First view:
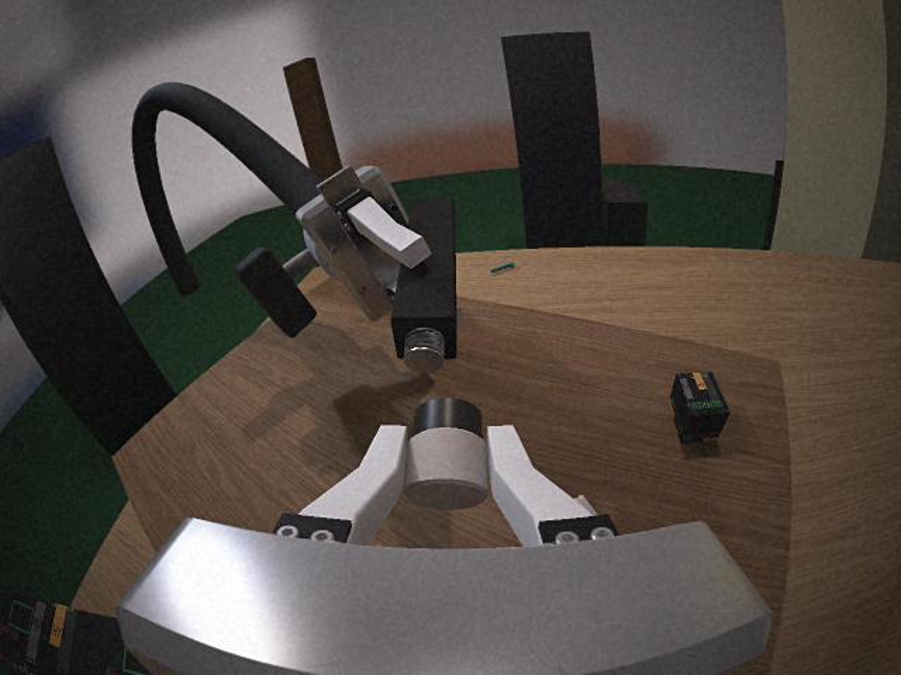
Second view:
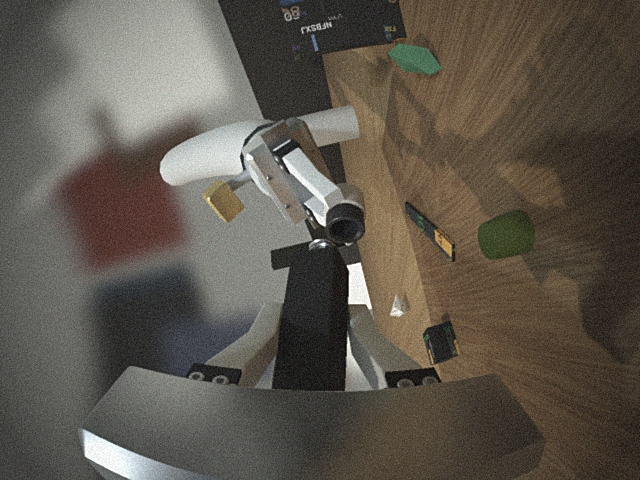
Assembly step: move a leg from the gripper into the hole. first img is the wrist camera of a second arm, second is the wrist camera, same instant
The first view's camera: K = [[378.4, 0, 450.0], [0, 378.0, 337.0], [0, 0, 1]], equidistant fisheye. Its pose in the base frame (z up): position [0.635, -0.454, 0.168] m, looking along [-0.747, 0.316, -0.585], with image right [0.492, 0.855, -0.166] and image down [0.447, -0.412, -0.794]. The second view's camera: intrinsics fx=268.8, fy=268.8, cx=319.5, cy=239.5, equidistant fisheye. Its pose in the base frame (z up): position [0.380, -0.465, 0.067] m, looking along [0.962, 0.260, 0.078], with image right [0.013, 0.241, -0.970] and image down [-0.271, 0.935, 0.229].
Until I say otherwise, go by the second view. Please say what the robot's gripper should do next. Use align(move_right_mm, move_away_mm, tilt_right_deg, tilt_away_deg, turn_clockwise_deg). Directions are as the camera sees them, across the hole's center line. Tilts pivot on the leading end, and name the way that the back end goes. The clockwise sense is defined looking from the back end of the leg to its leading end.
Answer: align(13.7, 5.4, 2, 0, 0)
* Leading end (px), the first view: (423,362)
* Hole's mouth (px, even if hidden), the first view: (448,416)
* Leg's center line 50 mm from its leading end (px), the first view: (429,278)
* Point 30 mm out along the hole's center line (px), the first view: (449,356)
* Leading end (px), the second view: (322,247)
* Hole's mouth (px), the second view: (345,231)
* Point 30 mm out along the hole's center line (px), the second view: (346,271)
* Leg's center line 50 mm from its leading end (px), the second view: (315,329)
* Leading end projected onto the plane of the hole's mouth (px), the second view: (323,225)
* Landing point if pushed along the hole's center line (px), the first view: (420,398)
